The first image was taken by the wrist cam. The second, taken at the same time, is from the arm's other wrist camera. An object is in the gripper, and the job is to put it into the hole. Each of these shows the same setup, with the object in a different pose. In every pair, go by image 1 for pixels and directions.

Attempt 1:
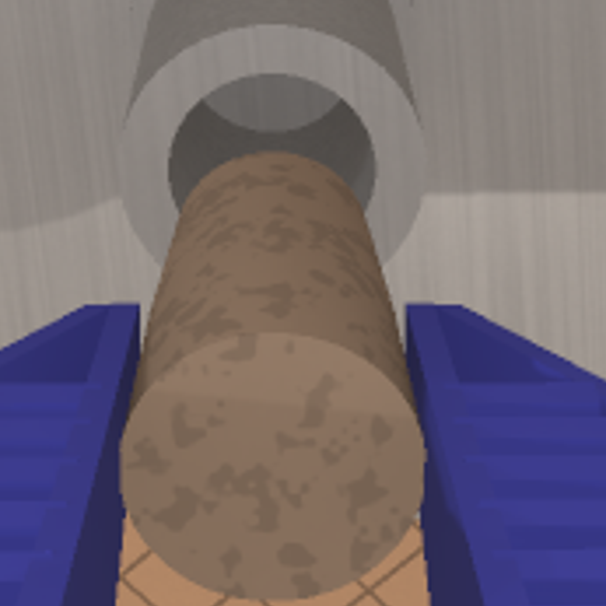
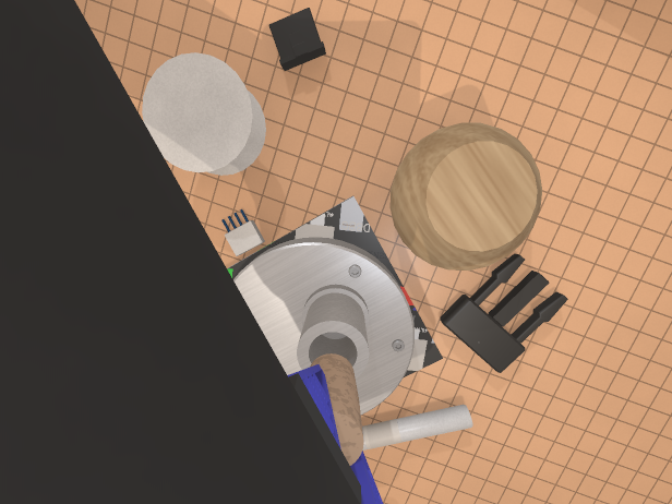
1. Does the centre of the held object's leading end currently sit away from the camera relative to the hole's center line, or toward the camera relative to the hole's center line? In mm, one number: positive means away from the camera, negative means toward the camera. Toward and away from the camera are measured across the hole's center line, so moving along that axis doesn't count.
0.0
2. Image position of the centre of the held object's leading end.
(272, 240)

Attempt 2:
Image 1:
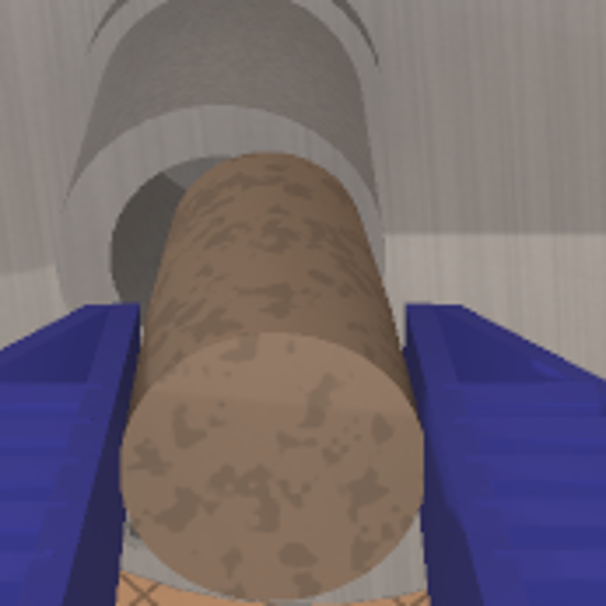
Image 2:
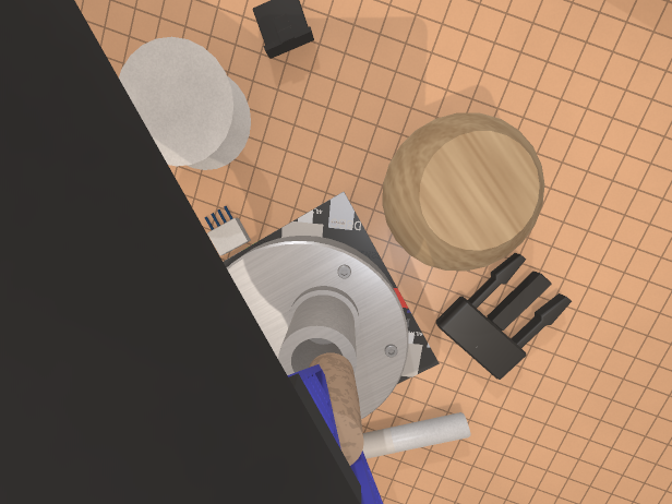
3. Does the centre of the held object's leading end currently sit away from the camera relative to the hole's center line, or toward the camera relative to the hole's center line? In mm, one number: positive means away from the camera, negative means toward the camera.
-3.3
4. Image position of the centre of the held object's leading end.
(266, 240)

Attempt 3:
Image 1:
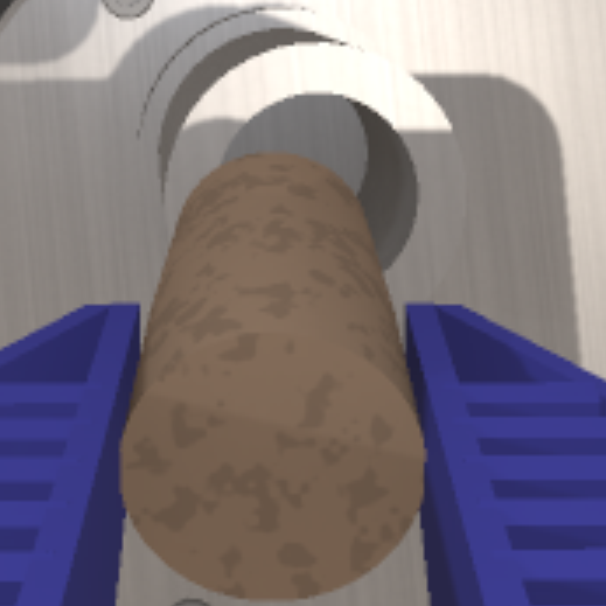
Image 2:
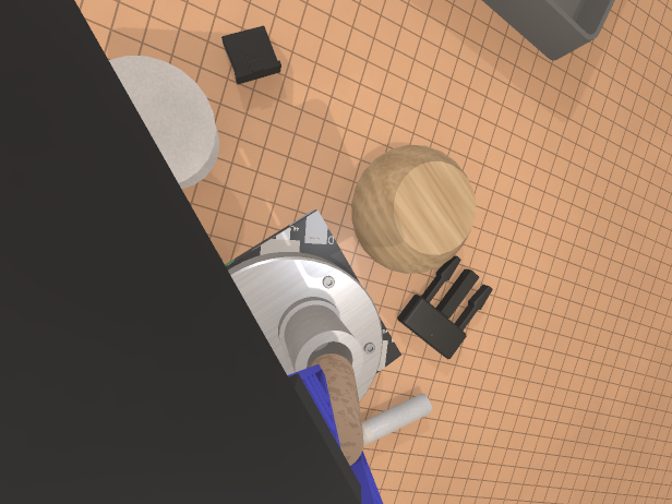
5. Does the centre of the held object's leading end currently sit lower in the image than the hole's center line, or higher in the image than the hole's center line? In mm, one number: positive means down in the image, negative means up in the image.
+1.2
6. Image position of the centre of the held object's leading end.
(272, 240)
